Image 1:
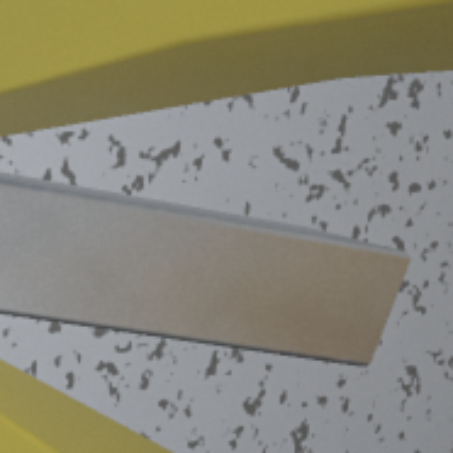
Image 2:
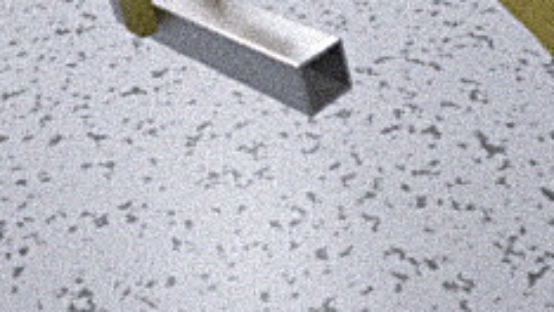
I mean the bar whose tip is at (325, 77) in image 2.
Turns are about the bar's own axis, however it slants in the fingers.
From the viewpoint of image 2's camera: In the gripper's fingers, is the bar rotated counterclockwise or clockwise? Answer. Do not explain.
counterclockwise

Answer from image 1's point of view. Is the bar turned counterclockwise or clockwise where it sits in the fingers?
clockwise

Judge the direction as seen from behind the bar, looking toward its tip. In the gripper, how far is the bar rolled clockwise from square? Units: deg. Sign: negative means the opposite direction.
8.1

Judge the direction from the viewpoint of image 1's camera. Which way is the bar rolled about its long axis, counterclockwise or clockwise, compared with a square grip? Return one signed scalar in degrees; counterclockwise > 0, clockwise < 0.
-8.1
